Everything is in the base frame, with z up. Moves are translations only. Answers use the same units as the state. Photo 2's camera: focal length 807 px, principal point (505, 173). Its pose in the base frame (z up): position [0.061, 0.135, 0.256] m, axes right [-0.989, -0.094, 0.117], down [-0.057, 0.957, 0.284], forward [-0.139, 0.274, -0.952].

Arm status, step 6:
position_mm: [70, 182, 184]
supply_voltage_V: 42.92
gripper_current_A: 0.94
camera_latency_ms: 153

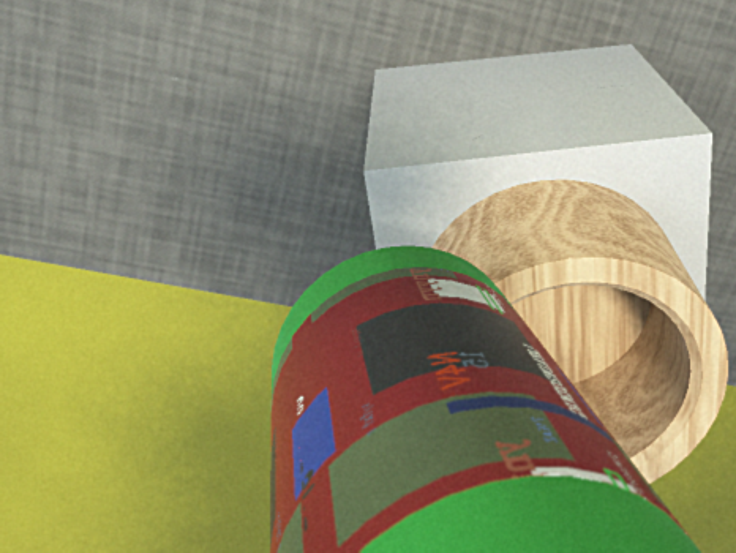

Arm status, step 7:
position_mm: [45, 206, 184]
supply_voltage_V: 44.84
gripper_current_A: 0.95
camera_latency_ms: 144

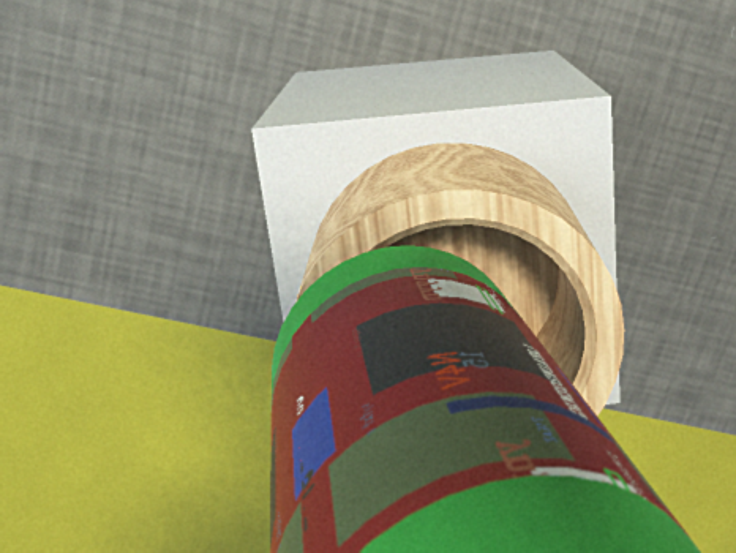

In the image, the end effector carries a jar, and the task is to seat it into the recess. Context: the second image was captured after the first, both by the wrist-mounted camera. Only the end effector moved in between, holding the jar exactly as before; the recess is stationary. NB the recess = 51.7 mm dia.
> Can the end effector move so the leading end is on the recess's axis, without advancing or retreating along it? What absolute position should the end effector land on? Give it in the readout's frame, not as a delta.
[33, 207, 184]

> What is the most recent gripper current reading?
0.95 A

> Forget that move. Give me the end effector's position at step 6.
[70, 182, 184]

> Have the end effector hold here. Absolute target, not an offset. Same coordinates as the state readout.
[45, 206, 184]
